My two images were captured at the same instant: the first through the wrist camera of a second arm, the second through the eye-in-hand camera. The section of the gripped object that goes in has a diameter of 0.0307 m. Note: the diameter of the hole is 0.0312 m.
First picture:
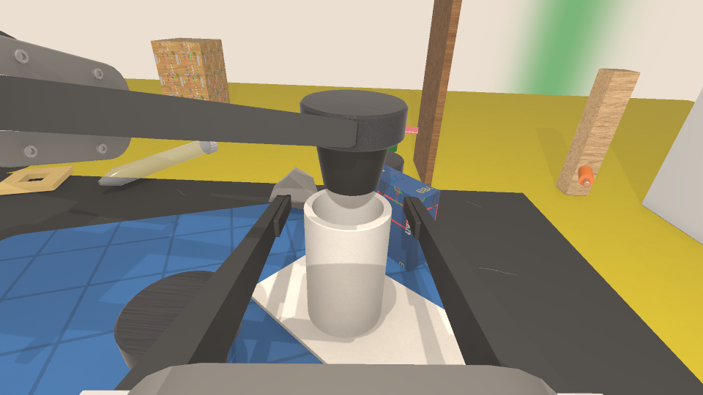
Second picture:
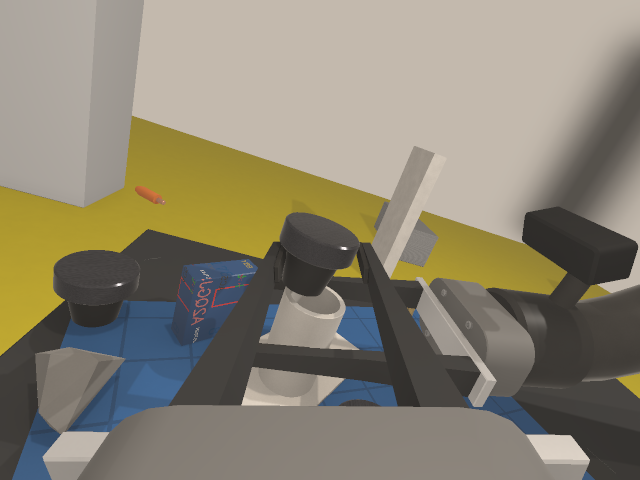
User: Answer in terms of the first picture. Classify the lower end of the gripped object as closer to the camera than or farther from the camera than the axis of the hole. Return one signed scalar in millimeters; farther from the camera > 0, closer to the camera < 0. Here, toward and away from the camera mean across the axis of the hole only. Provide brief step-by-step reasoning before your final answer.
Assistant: The first picture: bottom at (350, 182), hole at (348, 205)
The second picture: bottom at (302, 283), hole at (315, 297)
Let g be the gap along the axis, d the offset away from the first picture's camera, and s the offset to the right in the first picture
s ≈ 0.9 mm
In the first picture it looks 10.6 mm out along the axis: 0.87 g + 0.5 d = 10.6
In the second picture it looks -10.1 mm across the axis (right is positive): -0.97 d - 0.26 s = -10.1
Solving: g = 6.3 mm, d = 10.2 mm
Answer: 10.2
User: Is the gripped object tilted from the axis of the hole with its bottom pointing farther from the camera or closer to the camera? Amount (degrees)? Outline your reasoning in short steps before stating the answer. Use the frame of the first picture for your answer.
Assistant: Bottom at (350, 182)
30 mm back along its center line: (353, 117)
If it were straight, that would be at (353, 116)
The difference has a component of 0.4 px closer to the camera
At about 0.64 px/mm, that's 0.4 / 0.64 = 0.6 mm
Its top leans asin(0.6 / 30) = 1° that way, so its bottom points farther from the camera
Answer: Farther, 1°
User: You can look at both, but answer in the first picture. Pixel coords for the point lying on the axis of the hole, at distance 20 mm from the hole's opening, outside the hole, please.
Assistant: (349, 163)
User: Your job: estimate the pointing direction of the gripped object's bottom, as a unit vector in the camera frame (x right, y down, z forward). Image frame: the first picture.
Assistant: [-0.04, 0.87, 0.50]
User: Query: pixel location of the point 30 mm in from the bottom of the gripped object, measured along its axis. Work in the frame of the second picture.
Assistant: (320, 239)
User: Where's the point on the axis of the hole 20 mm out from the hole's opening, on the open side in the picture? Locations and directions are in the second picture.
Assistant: (326, 269)
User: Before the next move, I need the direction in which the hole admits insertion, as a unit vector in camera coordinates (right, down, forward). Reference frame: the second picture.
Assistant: [-0.33, 0.88, 0.36]
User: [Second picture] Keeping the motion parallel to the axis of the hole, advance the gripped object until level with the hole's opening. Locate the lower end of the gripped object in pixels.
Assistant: (299, 292)
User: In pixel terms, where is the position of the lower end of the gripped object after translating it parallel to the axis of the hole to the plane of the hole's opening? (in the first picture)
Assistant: (350, 194)
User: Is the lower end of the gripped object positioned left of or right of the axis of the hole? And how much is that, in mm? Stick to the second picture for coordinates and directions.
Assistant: Left, 10.1 mm
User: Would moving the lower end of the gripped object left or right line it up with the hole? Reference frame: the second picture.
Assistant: Right
